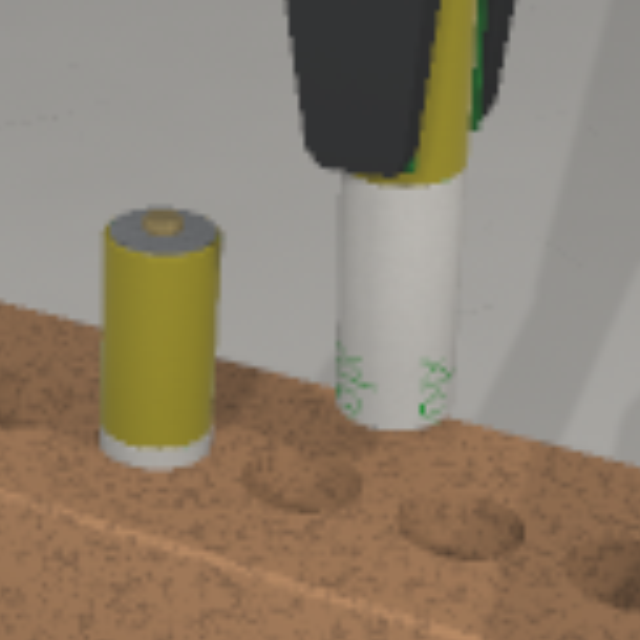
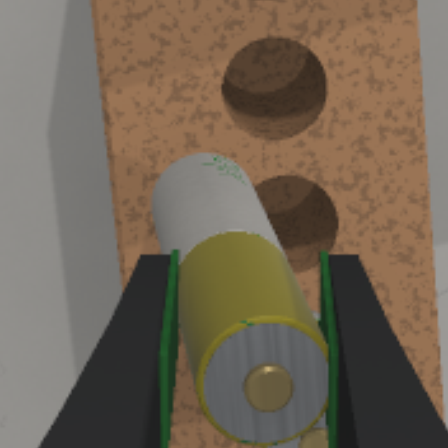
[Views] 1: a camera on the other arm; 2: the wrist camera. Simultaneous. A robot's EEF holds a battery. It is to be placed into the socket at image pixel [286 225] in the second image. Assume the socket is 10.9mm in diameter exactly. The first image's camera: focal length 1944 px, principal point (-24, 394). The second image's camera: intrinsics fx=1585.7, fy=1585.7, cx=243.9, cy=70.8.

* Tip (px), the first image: (394, 402)
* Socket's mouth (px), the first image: (301, 480)
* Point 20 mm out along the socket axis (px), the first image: (318, 281)
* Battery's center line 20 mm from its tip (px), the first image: (401, 206)
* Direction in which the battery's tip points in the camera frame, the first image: [0.08, 0.84, 0.54]
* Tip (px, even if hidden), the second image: (202, 201)
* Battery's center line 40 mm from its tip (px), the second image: (259, 362)
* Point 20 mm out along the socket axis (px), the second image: (303, 289)
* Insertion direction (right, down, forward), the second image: [-0.05, -0.20, 0.98]
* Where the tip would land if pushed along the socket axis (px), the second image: (201, 187)
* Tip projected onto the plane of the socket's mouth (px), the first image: (388, 451)
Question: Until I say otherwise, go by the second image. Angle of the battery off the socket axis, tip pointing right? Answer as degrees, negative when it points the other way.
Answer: -4
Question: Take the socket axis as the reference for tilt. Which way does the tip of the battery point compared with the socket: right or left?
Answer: Left
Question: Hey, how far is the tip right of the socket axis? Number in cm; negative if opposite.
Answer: -0.80
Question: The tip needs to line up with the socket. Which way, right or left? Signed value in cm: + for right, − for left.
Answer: 0.80
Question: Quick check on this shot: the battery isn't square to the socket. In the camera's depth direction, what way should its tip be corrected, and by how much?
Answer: Away from the camera, 2°
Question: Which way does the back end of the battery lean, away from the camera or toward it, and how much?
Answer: Away from the camera, 2 degrees.
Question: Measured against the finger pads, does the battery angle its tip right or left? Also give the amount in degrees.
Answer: Left, 8°
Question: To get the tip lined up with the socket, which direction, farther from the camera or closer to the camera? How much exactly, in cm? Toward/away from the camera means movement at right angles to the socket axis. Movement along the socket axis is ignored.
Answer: Farther, 0.57 cm
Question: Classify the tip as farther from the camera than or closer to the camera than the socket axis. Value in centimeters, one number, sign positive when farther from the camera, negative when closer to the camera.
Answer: -0.57
